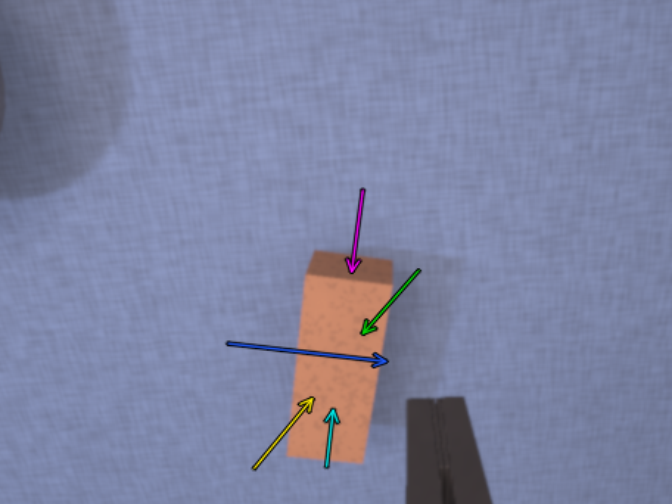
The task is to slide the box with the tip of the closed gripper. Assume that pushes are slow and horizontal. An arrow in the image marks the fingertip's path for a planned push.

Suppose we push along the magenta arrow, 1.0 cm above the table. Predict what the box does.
It slides along with almost no turn.

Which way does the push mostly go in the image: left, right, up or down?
down

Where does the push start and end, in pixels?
From (362, 190) to (351, 271)
